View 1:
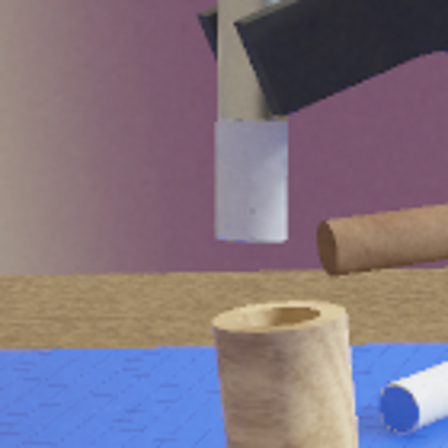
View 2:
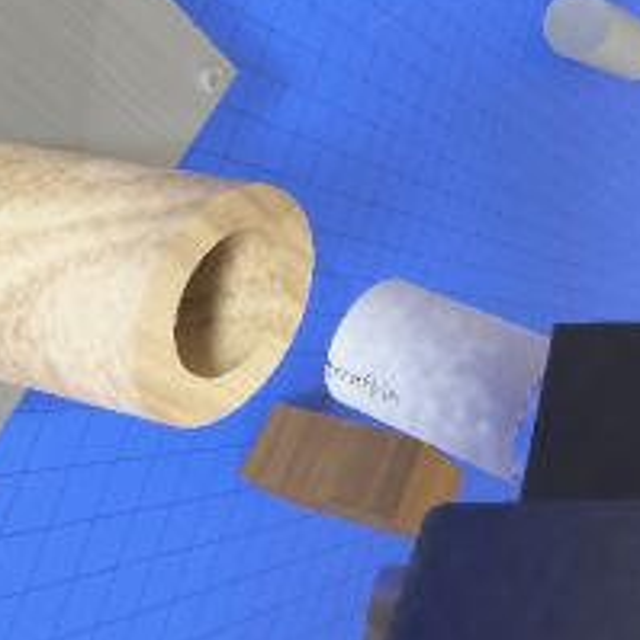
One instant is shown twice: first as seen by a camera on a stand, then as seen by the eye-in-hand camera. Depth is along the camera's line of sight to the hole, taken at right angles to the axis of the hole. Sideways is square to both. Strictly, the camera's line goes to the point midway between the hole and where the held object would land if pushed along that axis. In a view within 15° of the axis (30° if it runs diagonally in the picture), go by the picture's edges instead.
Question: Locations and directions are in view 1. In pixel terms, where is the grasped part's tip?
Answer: (250, 240)
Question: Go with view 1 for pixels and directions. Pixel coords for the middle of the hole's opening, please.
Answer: (279, 316)
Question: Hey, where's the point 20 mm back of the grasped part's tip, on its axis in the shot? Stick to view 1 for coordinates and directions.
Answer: (252, 143)
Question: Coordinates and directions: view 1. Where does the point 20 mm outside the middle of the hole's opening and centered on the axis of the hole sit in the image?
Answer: (269, 222)
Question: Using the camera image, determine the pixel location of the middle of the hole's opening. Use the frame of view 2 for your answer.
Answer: (234, 301)
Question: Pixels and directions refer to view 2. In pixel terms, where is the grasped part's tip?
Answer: (370, 338)
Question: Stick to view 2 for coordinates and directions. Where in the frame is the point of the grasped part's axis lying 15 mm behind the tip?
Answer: (474, 383)
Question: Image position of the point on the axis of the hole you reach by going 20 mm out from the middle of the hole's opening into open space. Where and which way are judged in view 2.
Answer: (382, 332)
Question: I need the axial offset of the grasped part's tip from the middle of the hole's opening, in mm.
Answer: 16 mm
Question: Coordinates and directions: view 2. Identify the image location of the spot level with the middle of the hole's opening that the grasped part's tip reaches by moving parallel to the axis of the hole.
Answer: (257, 314)
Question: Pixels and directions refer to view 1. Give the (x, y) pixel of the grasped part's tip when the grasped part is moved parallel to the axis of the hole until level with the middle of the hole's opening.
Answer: (258, 315)
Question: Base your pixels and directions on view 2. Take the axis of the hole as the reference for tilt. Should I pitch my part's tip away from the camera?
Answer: No.
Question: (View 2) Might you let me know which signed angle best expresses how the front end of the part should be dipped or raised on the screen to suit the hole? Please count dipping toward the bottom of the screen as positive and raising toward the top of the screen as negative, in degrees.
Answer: +9°
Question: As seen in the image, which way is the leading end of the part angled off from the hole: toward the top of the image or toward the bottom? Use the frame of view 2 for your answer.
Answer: top
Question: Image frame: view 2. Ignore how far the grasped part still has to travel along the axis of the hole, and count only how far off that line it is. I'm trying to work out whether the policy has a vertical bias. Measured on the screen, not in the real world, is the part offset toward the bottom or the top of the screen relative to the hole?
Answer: Bottom
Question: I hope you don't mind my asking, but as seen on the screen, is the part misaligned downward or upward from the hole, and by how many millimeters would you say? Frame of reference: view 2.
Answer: Downward, 1 mm
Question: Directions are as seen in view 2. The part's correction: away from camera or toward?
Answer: Toward the camera.
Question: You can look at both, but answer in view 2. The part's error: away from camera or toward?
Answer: Away from the camera.
